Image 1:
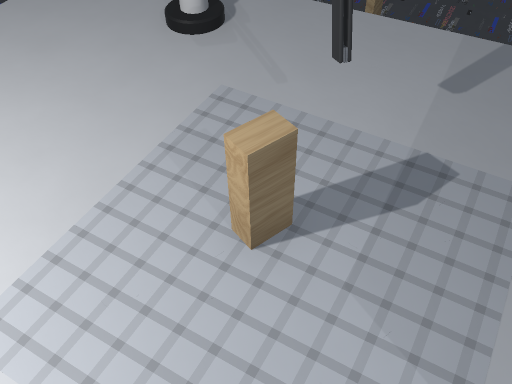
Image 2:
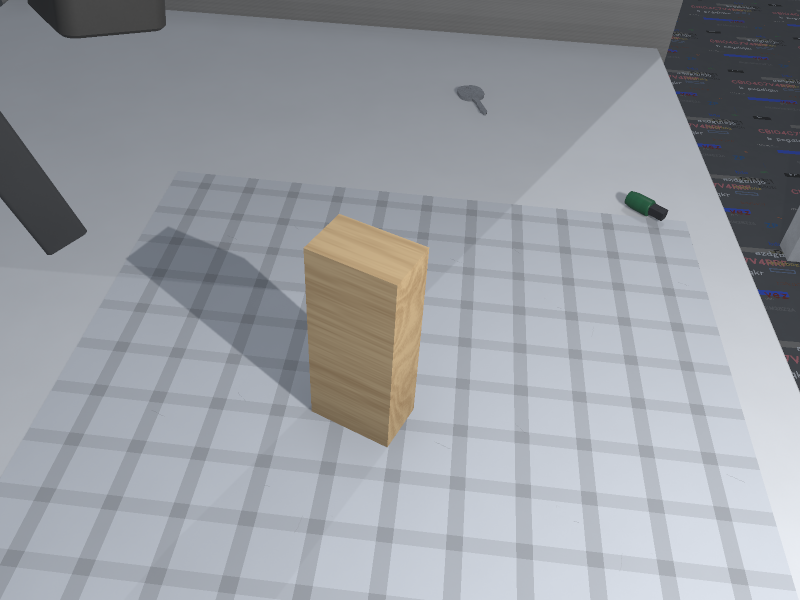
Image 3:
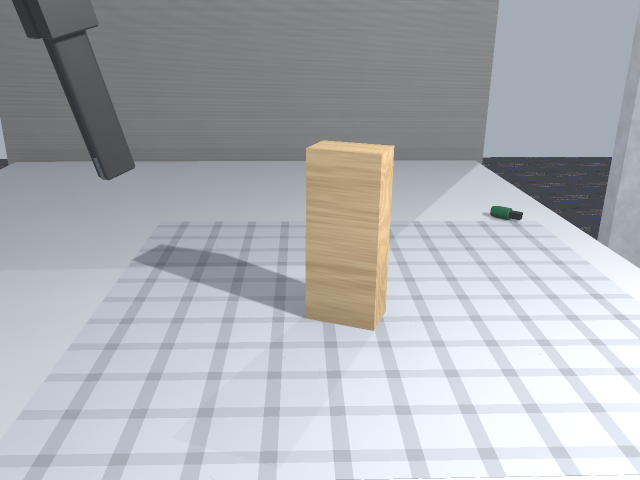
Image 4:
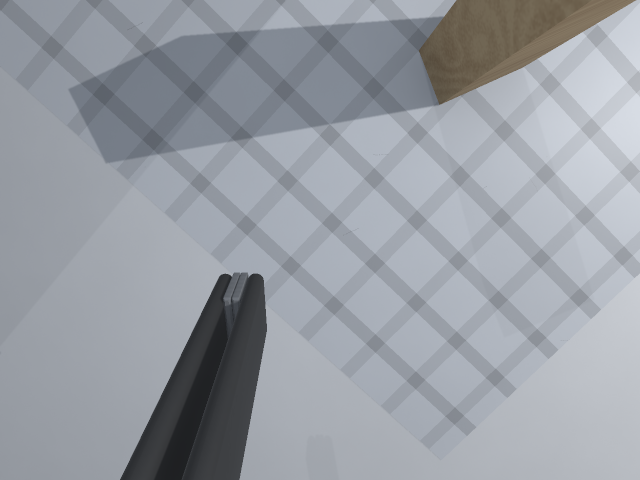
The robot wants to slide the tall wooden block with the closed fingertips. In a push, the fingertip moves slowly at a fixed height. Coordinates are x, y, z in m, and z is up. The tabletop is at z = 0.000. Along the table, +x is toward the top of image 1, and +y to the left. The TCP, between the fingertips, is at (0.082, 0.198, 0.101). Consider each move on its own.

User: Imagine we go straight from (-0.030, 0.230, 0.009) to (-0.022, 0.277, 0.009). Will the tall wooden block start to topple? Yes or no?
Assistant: No

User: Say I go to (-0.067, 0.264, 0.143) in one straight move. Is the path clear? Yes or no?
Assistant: Yes

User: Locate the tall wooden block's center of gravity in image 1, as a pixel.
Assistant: (261, 184)

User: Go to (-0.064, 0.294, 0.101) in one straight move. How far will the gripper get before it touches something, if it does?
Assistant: About 0.113 m

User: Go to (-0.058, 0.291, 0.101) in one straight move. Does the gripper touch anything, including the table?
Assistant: Yes

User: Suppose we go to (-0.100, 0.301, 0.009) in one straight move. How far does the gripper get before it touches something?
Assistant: About 0.127 m
